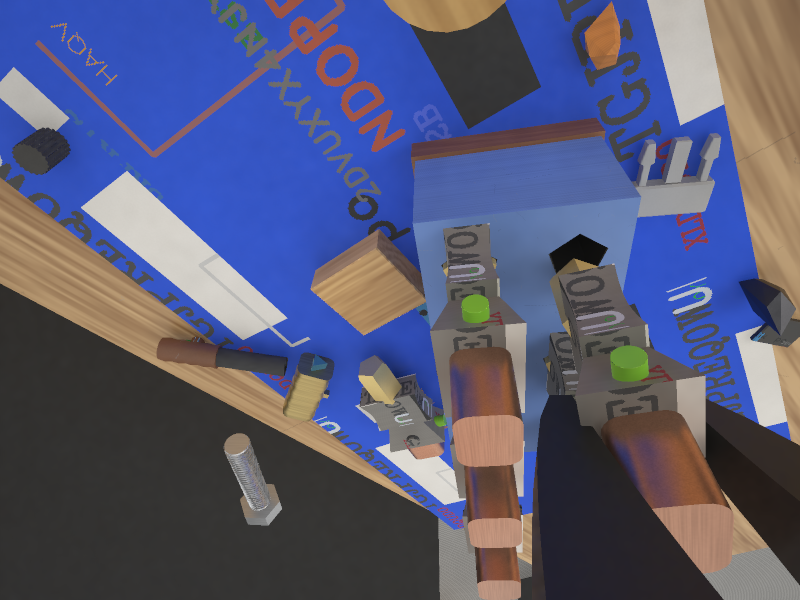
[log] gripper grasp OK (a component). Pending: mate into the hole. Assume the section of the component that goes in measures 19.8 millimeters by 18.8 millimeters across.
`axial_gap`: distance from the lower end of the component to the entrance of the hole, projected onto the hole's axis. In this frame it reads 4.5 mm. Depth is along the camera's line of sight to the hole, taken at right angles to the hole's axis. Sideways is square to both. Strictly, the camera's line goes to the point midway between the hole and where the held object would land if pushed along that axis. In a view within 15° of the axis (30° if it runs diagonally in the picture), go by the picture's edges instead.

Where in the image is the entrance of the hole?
[577, 258]
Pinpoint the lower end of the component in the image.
[576, 278]
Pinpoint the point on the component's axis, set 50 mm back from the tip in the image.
[612, 369]
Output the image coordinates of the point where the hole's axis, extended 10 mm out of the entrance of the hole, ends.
[584, 275]
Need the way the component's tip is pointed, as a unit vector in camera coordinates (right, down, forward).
[0.10, -0.56, 0.82]
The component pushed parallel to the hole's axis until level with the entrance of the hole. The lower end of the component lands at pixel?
[573, 271]
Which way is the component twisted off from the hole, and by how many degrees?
Counterclockwise, 10°
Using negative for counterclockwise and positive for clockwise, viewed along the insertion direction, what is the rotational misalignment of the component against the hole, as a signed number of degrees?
-10°
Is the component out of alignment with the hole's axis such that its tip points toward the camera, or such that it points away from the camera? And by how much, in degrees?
away, 9 degrees
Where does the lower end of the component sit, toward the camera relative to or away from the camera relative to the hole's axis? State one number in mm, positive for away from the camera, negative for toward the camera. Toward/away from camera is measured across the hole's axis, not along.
5.3
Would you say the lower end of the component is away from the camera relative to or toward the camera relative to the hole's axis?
away
